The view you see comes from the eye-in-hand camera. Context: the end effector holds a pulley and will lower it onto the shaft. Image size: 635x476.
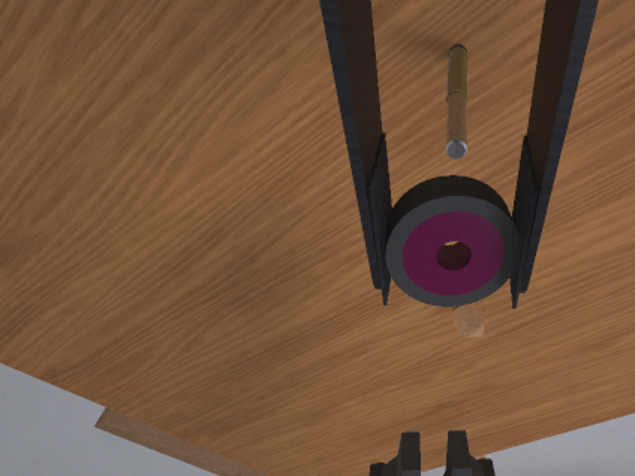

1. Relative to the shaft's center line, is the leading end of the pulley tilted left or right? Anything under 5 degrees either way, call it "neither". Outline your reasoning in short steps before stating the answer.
Leading end at (449, 231)
10 mm back along its center line: (452, 251)
If it were straight, that would be at (448, 255)
The difference has a component of 4.5 px right
At about 3.79 px/mm, that's 4.5 / 3.79 = 1.2 mm
Its tail end leans asin(1.2 / 10) = 7° that way, so its leading end points left
=> left
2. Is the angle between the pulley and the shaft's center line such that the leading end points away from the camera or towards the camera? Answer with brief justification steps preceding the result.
Leading end at (449, 231)
10 mm back along its center line: (452, 251)
If it were straight, that would be at (448, 255)
The difference has a component of 3.4 px towards the camera
At about 2.81 px/mm, that's 3.4 / 2.81 = 1.2 mm
Its tail end leans asin(1.2 / 10) = 7° that way, so its leading end points away from the camera
=> away
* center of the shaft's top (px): (456, 150)
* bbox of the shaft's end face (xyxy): [447, 142, 465, 158]
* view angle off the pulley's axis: 33 degrees
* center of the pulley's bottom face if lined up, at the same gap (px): (454, 232)
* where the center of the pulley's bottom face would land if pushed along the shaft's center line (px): (451, 149)
